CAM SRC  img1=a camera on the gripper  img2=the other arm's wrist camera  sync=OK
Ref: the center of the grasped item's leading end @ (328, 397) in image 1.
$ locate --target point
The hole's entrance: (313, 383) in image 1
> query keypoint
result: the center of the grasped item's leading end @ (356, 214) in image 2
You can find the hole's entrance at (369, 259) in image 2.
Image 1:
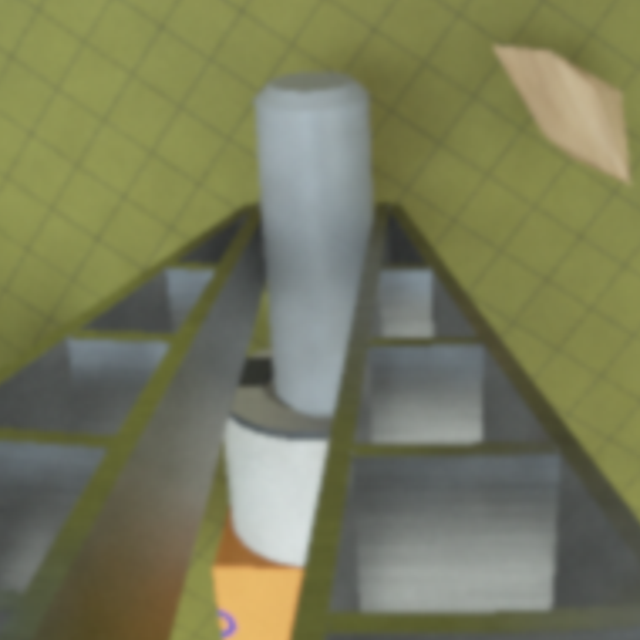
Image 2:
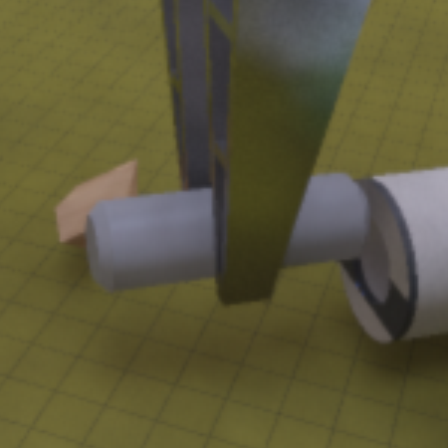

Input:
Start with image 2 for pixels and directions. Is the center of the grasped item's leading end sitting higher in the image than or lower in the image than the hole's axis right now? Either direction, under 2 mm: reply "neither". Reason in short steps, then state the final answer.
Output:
Tip at (356, 214), hole at (369, 259)
Gap along the axis ≈ 2.1 mm
Pushed straight in, it lands at (367, 212)
Its miss has a component of 46.8 px up in the image
Scale that way ≈ 5.74 px/mm
Offset = 46.8 / 5.74 = 8.2 mm
Answer: Higher

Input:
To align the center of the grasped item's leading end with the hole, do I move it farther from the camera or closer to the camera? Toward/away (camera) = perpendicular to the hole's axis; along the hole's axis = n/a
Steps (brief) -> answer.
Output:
Image 2: tip at (356, 214), hole at (369, 259)
Image 1: tip at (328, 397), hole at (313, 383)
Let g be the gap along the axis, d the offset away from image 2's camera, and s the offset downward in image 2
s ≈ -8.2 mm
In image 2 it looks 0.9 mm out along the axis: 0.92 g + 0.4 d + 0.01 s = 0.9
In image 1 it looks 2.1 mm across the axis (right is positive): 0.86 d - 0.5 s = 2.1
Solving: g = 2.1 mm, d = -2.3 mm
Answer: Farther

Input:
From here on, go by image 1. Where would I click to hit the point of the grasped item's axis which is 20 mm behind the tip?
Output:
(320, 272)

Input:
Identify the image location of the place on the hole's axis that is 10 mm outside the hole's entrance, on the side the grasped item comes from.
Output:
(309, 325)

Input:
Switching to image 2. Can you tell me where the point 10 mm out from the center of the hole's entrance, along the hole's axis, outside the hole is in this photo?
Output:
(317, 267)

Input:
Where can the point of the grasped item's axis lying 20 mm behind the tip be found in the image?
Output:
(249, 227)

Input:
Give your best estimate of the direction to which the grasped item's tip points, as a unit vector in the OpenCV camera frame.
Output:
[0.97, -0.09, 0.24]

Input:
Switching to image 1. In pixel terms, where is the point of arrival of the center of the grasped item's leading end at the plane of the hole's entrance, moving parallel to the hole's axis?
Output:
(328, 409)
